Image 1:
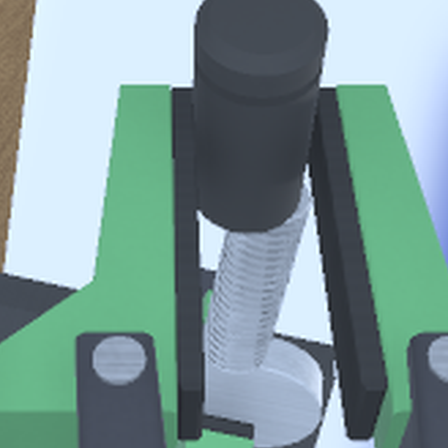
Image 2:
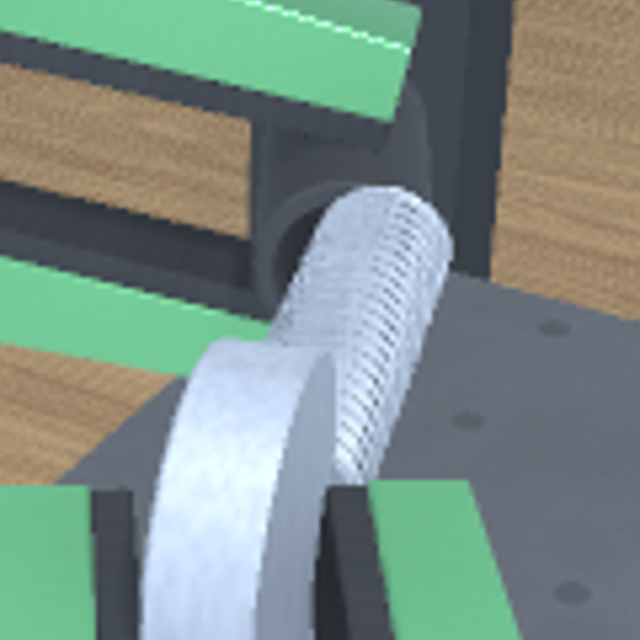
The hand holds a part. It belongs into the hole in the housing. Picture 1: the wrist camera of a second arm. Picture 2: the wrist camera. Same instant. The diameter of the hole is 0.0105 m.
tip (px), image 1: (273, 192)
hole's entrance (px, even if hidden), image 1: (246, 189)
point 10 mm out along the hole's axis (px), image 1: (241, 233)
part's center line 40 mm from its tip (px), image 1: (226, 376)
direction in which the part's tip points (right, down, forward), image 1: [0.10, -0.73, -0.68]
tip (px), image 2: (383, 245)
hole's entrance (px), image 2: (343, 268)
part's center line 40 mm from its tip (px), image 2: (252, 570)
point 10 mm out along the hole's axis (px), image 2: (342, 327)
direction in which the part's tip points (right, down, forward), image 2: [0.33, -0.61, 0.72]
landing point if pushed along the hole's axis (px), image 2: (382, 226)
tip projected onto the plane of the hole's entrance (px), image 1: (276, 175)
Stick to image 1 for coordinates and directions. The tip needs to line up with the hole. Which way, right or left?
left
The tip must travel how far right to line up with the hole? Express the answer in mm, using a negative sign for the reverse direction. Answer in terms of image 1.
-3.5
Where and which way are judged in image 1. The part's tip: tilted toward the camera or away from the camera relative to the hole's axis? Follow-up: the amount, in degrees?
away, 11°
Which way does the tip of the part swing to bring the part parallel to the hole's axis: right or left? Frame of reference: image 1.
left
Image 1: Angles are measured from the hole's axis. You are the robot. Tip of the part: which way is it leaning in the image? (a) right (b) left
a
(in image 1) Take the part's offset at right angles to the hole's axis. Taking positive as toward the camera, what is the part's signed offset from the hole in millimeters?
-2.6 mm
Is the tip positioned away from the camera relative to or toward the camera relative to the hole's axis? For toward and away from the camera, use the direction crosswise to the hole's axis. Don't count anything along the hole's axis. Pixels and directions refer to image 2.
toward
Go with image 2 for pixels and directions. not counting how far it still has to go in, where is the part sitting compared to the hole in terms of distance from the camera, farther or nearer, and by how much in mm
nearer, 3.2 mm
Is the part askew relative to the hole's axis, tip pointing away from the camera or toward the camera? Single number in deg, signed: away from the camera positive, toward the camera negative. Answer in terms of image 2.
-4
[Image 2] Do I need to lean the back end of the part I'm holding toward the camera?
Yes.
